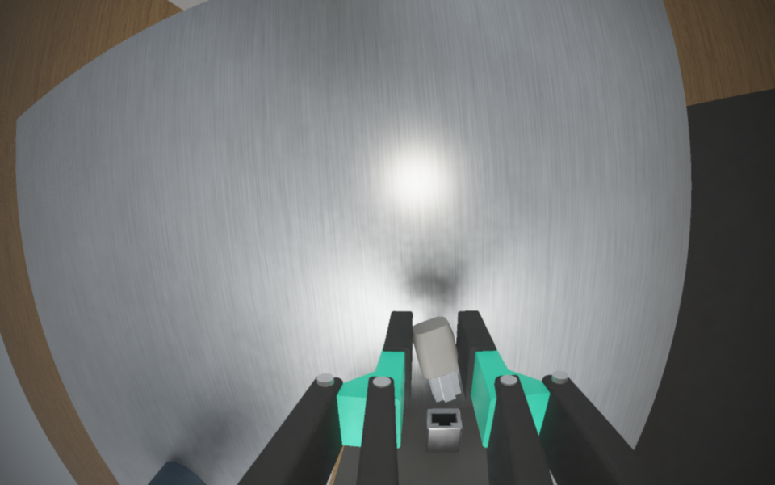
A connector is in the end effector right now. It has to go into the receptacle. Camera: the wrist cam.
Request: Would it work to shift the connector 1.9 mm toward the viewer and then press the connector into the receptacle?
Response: Not yet. That move goes the wrong way. Swing the connector's back end 13.5° to the right and 4.1° away from the viewer, pivoting on its tip. Roll it 15.0° clockwise, as seen from its back end. Shift the connector 1.9 mm away from the viewer. Then slide it straight in.
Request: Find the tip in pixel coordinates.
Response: [446, 394]
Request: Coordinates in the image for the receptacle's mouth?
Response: [444, 418]
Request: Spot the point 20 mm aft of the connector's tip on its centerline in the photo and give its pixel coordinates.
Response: [438, 359]
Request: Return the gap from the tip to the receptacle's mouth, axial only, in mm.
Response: 16.6
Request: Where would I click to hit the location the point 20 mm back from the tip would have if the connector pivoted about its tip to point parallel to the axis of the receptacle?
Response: [449, 357]
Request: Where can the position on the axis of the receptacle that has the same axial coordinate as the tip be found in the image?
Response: [446, 391]
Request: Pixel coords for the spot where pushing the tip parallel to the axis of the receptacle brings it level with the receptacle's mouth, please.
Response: [444, 420]
